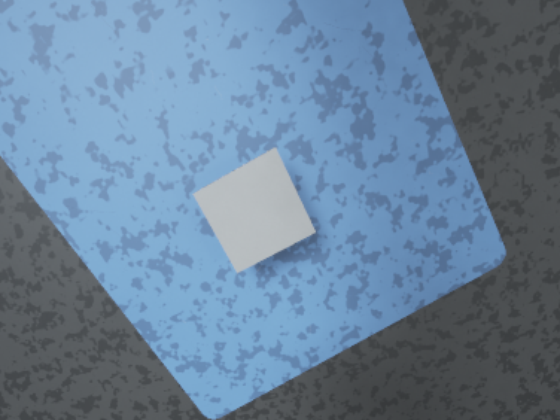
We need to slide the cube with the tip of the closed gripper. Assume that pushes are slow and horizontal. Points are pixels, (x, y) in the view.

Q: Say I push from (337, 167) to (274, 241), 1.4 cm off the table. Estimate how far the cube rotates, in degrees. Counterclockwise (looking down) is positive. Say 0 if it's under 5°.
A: -46
